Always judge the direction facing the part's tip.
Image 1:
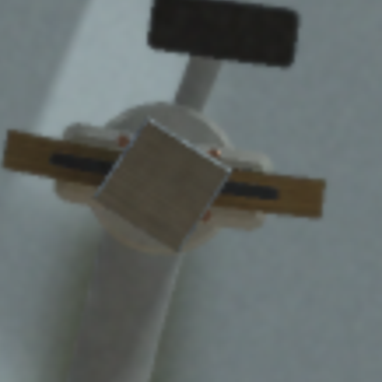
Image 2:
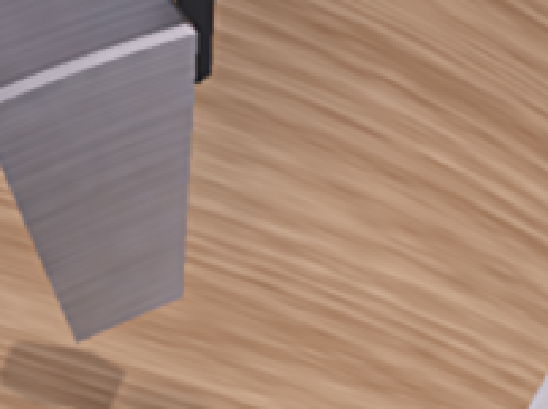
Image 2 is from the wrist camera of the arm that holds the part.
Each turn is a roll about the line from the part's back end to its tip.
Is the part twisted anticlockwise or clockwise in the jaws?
Clockwise
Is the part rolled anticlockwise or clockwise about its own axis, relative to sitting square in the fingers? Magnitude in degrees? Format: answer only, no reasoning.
24.0° clockwise
